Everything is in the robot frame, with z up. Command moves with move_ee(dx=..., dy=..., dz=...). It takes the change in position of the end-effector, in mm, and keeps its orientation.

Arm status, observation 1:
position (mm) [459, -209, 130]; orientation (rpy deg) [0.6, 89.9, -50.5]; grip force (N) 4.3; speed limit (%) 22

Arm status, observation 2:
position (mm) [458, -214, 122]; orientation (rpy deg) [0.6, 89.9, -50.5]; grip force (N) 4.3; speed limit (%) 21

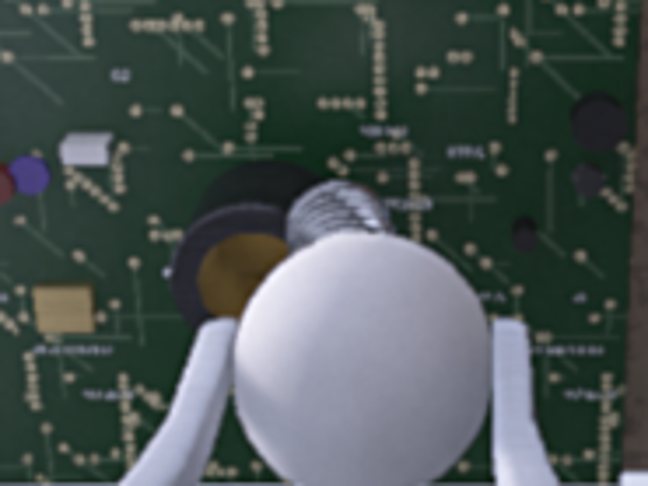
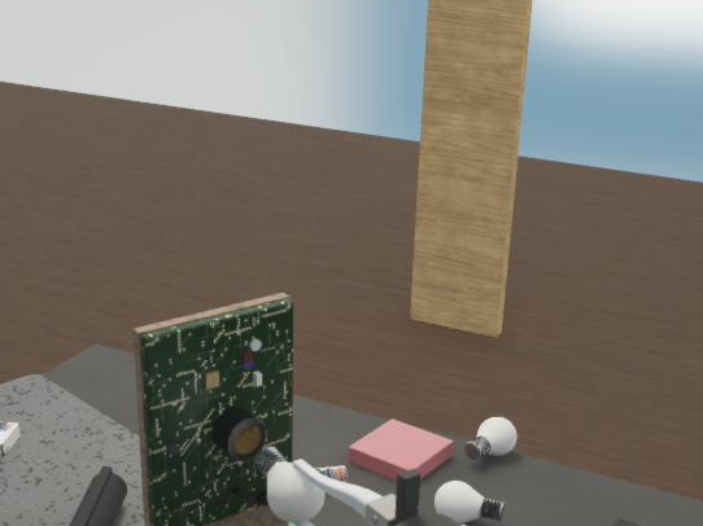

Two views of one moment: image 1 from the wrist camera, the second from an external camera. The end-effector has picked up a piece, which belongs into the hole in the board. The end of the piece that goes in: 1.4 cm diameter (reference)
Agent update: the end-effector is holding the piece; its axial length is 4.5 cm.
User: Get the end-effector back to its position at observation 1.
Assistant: move_ee(dx=1, dy=5, dz=8)
